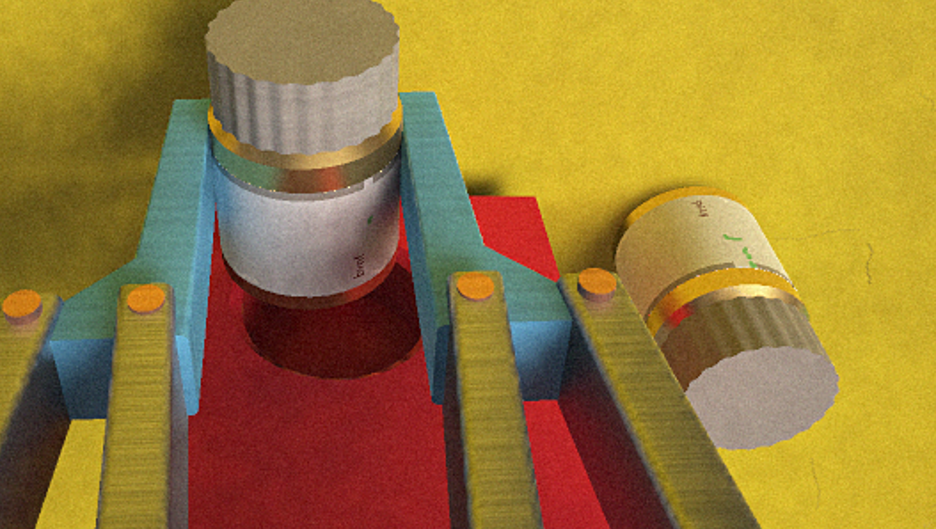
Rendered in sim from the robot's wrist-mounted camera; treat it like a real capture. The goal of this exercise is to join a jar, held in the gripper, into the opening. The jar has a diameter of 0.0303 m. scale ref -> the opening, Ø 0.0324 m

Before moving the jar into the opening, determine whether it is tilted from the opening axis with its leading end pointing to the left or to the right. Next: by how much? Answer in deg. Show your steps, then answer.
Leading end at (310, 253)
30 mm back along its center line: (305, 112)
If it were straight, that would be at (313, 111)
The difference has a component of 7.7 px to the left
At about 6.4 px/mm, that's 7.7 / 6.4 = 1.2 mm
Its rear end leans asin(1.2 / 30) = 2° that way, so its leading end points to the right
So: Right, 2°
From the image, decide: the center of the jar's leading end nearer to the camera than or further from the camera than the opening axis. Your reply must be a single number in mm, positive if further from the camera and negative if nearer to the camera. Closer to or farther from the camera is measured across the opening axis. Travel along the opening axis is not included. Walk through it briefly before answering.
Leading end at (310, 253), opening at (334, 297)
Gap along the axis ≈ 6.6 mm
Pushed straight in, it lands at (309, 281)
Its miss has a component of 15.8 px further from the camera
Scale that way ≈ 4.08 px/mm
Offset = 15.8 / 4.08 = 3.9 mm
So: +3.9
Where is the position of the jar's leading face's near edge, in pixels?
(307, 309)
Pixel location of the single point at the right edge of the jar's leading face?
(385, 253)
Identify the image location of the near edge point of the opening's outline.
(333, 370)
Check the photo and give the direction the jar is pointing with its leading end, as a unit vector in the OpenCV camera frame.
[0.01, 0.82, 0.57]
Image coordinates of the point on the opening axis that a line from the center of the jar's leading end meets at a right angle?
(335, 269)
